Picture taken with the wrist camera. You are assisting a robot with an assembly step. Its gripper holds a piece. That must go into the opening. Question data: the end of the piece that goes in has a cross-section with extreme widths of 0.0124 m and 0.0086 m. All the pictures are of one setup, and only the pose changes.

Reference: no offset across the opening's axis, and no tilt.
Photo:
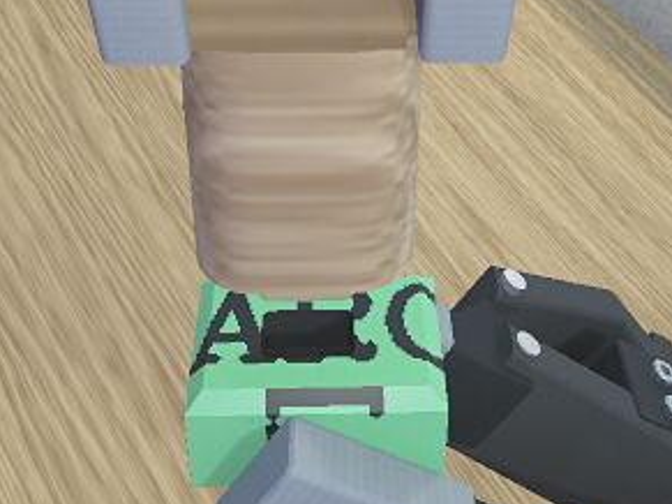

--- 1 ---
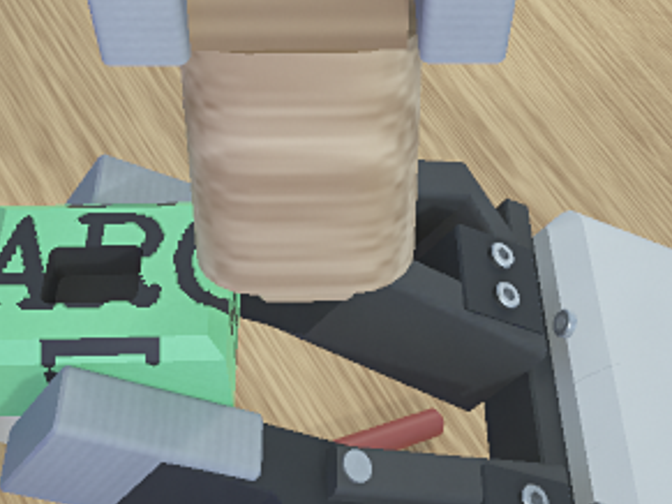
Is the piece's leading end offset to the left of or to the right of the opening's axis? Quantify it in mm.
right, 27.3 mm

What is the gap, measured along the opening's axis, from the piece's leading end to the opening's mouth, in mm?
1.5 mm

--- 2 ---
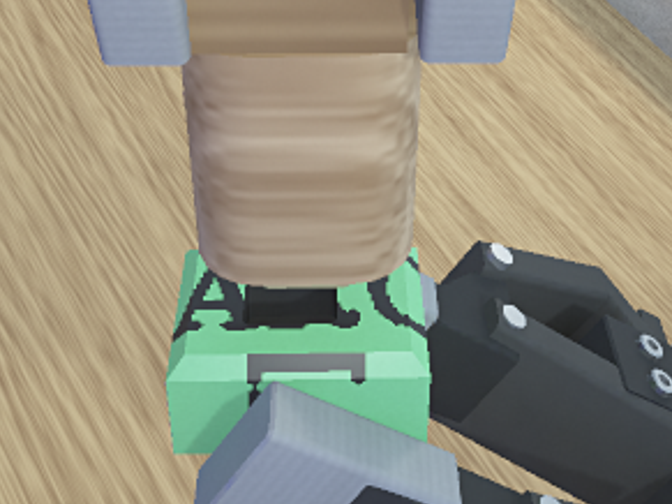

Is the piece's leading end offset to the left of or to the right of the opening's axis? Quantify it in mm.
right, 2.3 mm

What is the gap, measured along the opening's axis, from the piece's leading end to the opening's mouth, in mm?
6.0 mm

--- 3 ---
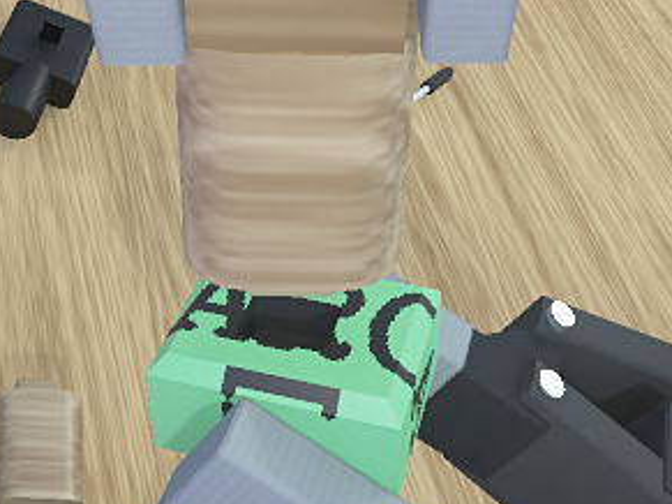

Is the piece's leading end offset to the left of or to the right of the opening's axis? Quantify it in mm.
right, 0.6 mm

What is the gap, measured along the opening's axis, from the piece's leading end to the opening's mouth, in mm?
6.4 mm

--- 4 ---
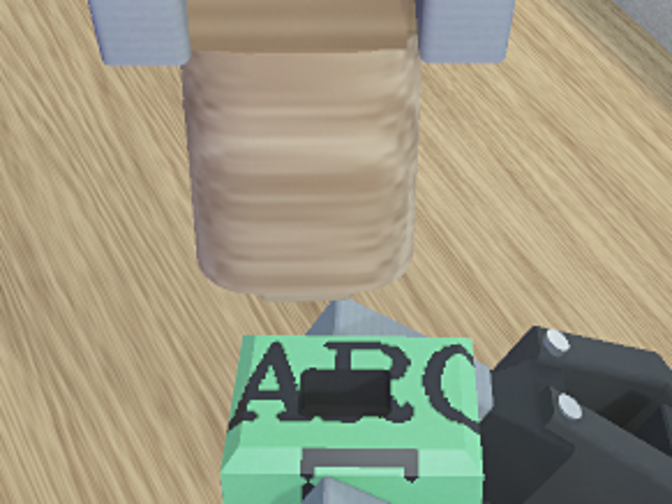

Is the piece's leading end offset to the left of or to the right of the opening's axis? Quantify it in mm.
left, 4.7 mm

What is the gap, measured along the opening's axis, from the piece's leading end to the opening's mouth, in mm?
17.3 mm

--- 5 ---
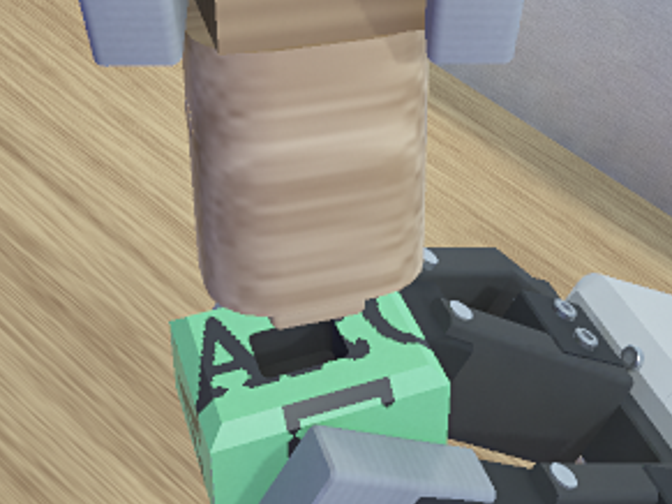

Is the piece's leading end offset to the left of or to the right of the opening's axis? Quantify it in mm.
right, 2.0 mm

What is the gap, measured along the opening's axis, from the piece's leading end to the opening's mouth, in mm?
14.7 mm

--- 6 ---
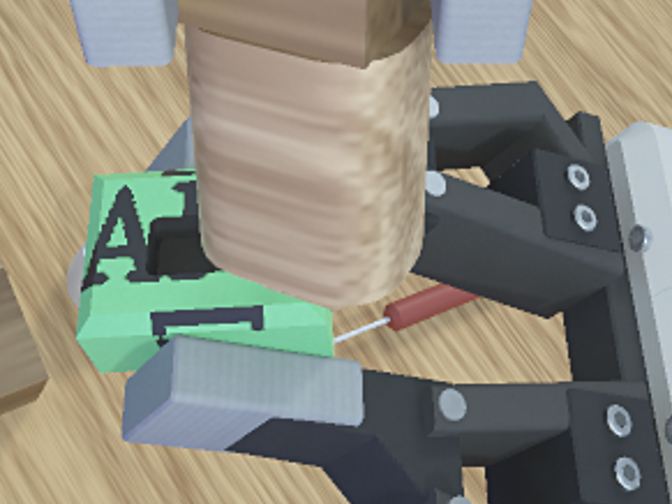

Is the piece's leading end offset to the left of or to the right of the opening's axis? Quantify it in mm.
right, 13.8 mm

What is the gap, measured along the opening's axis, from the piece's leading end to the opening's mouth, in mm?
4.3 mm

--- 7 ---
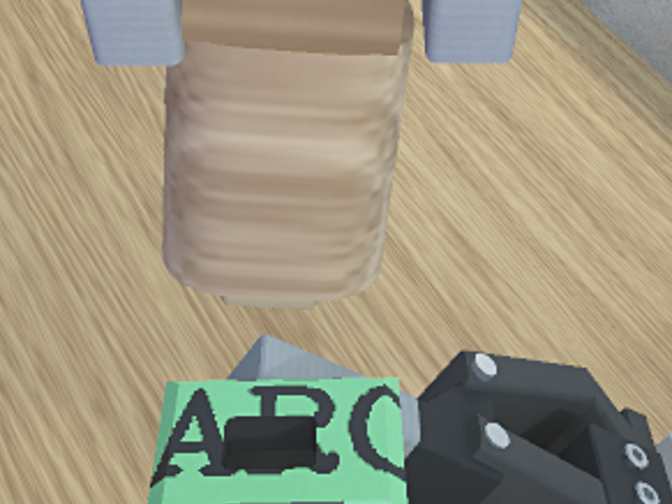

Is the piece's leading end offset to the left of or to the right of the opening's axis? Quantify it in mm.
right, 1.0 mm

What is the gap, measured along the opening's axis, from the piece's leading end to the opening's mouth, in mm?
22.1 mm
